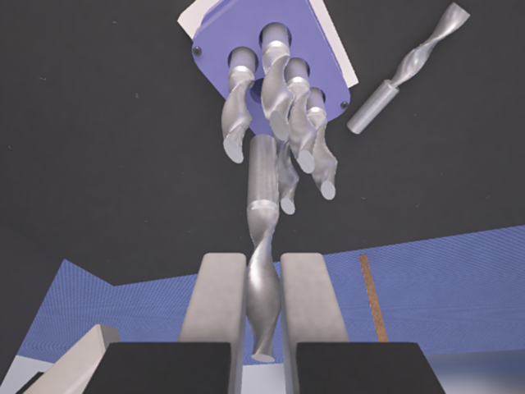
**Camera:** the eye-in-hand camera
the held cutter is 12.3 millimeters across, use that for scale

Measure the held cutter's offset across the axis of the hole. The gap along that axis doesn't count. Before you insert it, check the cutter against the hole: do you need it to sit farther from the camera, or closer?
Closer

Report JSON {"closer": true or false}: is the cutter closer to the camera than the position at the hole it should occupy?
{"closer": false}
